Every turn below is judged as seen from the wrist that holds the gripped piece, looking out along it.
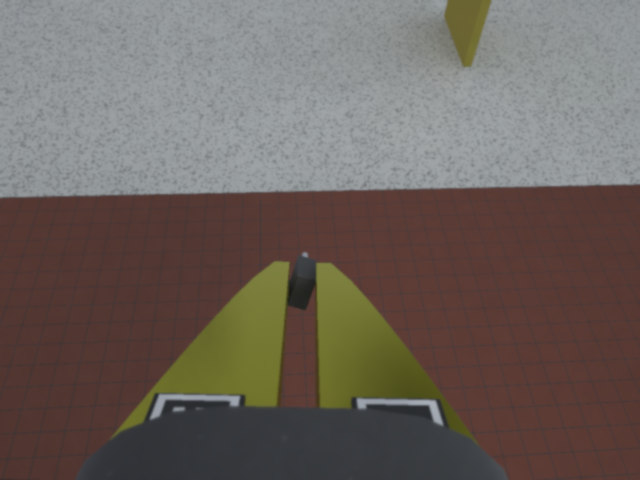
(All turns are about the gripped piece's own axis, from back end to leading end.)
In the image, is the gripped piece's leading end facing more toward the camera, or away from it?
Away
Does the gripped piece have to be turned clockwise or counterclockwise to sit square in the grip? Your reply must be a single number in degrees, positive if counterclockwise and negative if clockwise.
16
